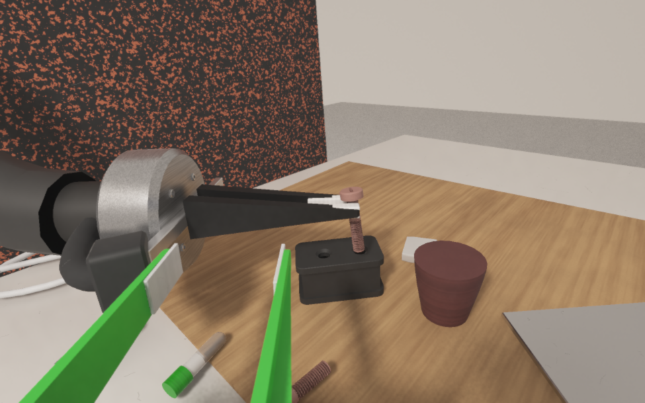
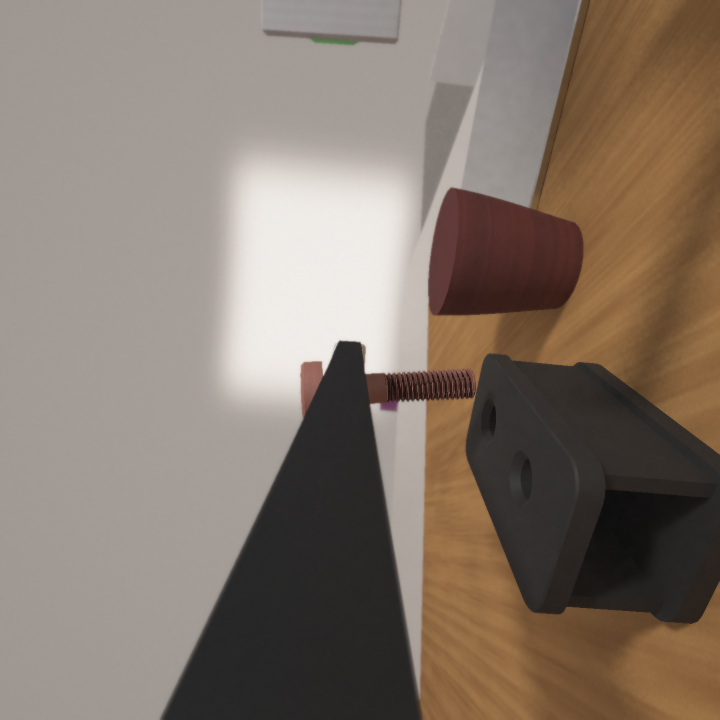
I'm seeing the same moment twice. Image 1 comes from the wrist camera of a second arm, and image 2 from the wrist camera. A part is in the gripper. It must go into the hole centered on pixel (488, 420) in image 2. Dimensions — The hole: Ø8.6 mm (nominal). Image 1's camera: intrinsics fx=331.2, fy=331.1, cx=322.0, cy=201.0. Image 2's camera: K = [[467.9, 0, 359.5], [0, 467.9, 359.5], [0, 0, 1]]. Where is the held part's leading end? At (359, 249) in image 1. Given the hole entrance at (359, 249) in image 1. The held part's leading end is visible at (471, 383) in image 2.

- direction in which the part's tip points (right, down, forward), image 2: [1.00, -0.05, 0.07]
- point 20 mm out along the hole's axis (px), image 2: (415, 414)
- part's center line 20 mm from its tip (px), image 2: (394, 387)

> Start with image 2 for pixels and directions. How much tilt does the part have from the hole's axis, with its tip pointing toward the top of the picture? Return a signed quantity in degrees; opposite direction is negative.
8

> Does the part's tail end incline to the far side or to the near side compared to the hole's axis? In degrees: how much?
1° to the near side

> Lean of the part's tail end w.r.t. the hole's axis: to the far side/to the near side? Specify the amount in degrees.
1° to the near side
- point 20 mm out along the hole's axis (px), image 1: (358, 225)
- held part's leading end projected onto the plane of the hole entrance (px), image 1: (359, 258)
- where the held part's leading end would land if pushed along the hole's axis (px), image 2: (499, 386)
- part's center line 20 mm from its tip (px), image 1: (355, 222)

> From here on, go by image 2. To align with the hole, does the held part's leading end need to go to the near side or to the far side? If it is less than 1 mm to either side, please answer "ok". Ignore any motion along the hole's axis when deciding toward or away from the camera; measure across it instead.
far side
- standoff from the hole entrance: 7.4 mm
